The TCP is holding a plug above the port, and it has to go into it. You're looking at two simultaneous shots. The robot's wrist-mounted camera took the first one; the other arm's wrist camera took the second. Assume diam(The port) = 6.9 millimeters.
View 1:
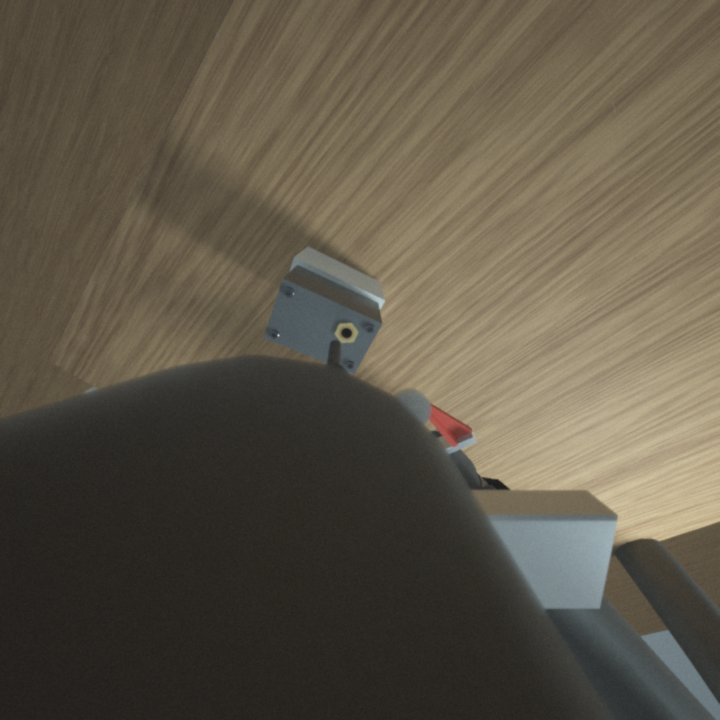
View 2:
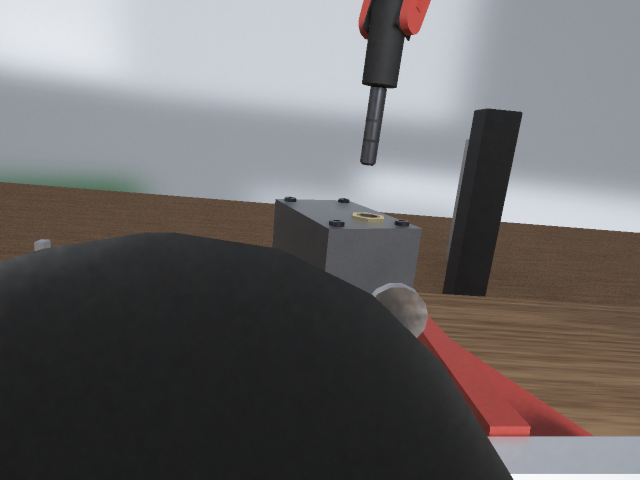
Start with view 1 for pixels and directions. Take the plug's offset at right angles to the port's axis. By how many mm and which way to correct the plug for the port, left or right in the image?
5 mm right
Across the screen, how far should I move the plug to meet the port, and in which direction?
5 mm to the right
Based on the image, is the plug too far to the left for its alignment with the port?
Yes
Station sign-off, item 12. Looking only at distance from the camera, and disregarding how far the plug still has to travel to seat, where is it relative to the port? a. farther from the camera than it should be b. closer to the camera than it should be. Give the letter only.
b
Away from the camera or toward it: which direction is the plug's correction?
Away from the camera.
